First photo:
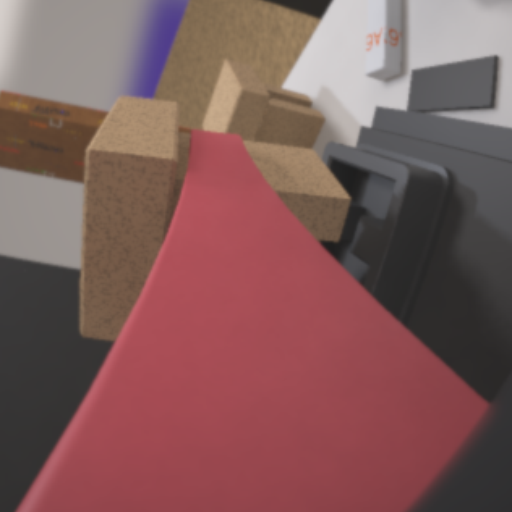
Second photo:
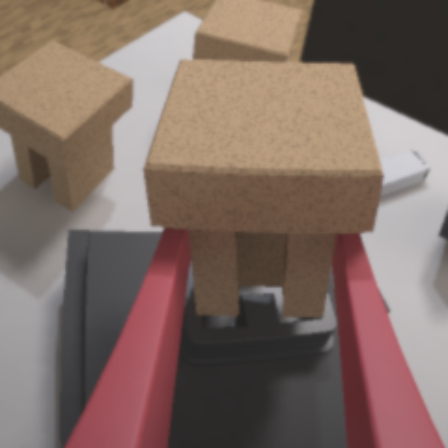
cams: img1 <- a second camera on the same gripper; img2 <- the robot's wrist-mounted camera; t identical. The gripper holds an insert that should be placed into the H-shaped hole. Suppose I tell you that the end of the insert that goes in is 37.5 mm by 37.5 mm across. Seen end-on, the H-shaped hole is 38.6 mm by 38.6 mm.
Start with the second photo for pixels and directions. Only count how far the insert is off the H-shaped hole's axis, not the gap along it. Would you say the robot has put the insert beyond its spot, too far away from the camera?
No
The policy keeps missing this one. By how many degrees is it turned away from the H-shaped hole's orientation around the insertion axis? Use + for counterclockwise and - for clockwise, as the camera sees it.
-12°
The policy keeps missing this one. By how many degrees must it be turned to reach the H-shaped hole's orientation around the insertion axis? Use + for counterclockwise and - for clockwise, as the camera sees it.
12°
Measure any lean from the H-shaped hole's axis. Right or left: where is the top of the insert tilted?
left
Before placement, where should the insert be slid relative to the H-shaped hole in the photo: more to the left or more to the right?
It should be slid more to the left.
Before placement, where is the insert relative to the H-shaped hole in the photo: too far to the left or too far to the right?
It's too far to the right.
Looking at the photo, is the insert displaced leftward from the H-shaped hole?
No
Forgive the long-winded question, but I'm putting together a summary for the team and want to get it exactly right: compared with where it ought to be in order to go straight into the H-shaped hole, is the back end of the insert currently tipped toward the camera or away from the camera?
Away
